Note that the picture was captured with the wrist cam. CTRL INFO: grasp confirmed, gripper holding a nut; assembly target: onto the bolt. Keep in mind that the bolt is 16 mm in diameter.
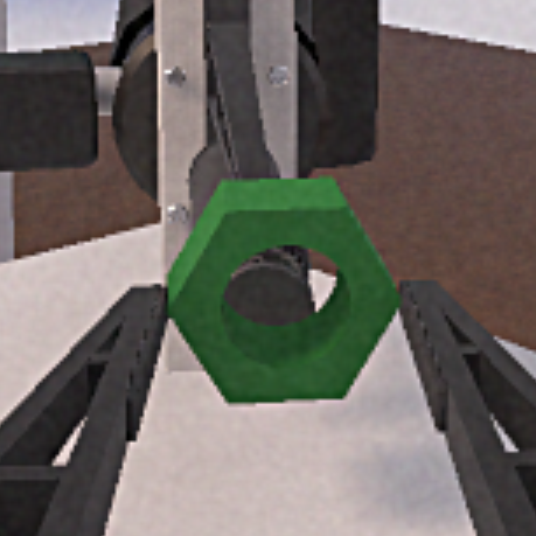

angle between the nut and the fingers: 7°
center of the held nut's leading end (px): (277, 269)
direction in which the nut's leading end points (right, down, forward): [-0.16, -0.23, 0.96]

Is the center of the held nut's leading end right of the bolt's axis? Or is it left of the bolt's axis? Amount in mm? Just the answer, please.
right, 3.5 mm
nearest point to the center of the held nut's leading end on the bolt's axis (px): (267, 338)

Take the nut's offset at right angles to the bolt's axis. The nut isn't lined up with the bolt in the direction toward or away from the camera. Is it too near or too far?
Too near

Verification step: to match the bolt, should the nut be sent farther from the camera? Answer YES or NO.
YES
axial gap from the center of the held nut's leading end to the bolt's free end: 9.8 mm
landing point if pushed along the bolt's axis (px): (272, 250)
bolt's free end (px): (262, 315)
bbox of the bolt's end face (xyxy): [212, 267, 312, 363]
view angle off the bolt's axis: 18°
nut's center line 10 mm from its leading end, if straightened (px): (283, 291)
